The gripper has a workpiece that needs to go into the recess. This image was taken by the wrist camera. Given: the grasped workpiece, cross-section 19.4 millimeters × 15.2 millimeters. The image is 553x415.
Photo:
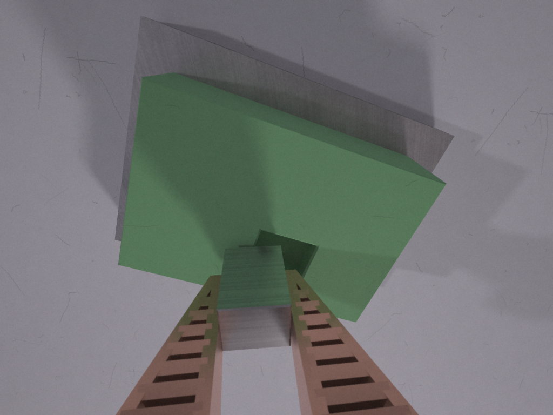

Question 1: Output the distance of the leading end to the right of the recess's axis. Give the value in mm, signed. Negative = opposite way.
-10.0
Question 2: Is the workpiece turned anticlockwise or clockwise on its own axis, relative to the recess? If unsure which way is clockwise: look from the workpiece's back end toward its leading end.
anticlockwise
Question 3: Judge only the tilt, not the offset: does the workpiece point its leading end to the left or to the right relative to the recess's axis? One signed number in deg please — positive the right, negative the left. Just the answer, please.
-4
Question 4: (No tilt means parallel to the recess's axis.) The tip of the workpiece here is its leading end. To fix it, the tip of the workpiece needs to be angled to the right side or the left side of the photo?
It needs to be angled to the right side.
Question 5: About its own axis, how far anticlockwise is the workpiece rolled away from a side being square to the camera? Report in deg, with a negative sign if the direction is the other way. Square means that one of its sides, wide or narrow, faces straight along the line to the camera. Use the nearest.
1
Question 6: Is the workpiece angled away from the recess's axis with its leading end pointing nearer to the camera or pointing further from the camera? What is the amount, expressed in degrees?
further, 3°
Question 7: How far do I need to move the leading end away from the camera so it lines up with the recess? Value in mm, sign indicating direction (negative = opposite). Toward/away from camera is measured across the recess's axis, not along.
-1.2
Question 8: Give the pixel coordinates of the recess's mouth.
[281, 257]
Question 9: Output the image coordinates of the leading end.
[253, 264]
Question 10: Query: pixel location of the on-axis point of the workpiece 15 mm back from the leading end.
[254, 292]
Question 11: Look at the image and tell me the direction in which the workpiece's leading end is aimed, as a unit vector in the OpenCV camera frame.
[-0.08, -0.41, 0.91]
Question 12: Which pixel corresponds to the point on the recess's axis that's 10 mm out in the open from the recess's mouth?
[282, 275]
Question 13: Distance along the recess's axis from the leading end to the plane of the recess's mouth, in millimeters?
2.5 mm
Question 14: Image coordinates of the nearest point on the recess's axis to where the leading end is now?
[281, 261]
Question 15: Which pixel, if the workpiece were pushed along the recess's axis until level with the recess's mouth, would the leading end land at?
[254, 259]
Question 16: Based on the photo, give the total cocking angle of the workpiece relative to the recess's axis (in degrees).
4°
